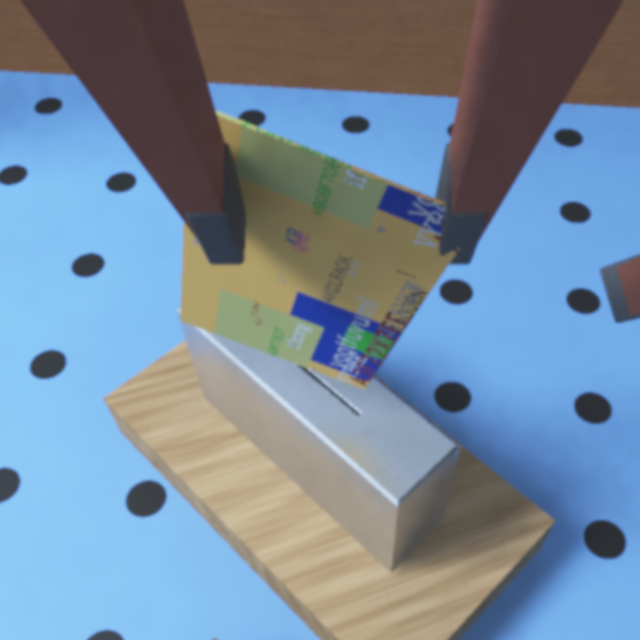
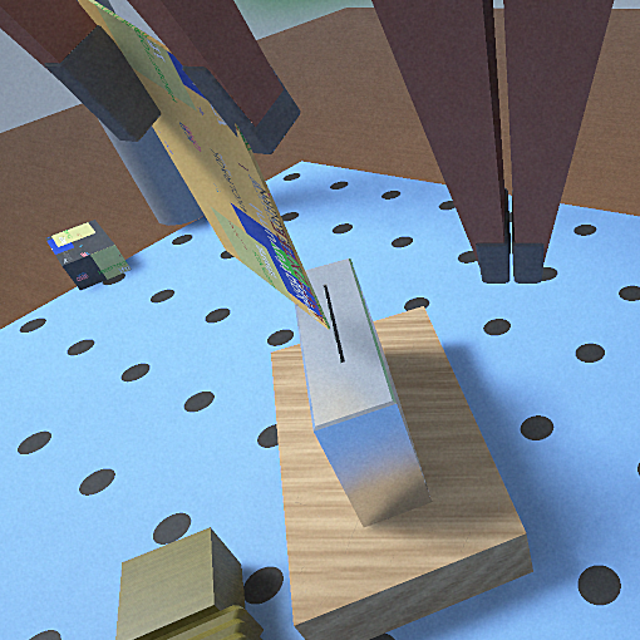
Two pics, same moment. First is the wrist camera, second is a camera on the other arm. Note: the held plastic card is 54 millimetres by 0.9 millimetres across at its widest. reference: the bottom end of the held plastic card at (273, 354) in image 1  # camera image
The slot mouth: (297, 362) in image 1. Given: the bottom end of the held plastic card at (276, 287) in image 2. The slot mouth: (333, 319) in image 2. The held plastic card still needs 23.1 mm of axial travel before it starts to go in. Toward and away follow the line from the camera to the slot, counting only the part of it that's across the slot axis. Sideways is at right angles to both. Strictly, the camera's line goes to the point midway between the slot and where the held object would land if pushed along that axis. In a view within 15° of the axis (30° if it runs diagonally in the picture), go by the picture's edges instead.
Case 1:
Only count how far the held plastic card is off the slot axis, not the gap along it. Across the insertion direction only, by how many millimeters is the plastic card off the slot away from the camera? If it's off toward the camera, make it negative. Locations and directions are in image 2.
-5.2 mm
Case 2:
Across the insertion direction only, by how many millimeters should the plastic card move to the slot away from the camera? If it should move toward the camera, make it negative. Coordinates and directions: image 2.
+5.2 mm
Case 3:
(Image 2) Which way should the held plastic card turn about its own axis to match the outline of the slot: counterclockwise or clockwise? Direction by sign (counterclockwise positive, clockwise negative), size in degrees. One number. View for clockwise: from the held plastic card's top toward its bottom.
-29
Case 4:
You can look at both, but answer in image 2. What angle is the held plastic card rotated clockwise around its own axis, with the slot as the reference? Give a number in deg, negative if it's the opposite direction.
-29
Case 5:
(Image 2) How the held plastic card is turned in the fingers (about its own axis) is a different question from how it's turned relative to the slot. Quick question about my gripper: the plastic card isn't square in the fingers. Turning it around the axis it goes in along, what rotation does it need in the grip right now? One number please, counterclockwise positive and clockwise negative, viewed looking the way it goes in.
17°
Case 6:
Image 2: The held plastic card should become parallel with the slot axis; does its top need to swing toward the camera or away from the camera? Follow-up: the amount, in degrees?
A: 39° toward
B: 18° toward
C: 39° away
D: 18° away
D
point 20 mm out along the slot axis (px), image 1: (292, 322)
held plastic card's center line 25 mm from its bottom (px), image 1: (286, 315)
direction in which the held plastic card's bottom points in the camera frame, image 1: [-0.23, 0.36, 0.91]
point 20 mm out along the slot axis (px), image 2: (314, 275)
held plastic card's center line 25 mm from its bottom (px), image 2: (248, 235)
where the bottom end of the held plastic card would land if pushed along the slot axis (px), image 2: (300, 340)
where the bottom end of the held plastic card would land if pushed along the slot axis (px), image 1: (281, 399)
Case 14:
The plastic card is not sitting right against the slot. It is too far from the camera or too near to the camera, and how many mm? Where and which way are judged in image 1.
Too near to the camera, by 13.0 mm.
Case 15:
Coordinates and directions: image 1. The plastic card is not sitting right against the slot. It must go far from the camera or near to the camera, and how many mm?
Far from the camera, by 13.0 mm.
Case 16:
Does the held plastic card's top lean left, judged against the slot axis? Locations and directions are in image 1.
no
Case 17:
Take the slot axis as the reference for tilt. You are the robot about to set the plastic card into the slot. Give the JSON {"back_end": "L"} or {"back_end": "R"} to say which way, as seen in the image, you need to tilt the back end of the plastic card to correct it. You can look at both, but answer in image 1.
{"back_end": "L"}
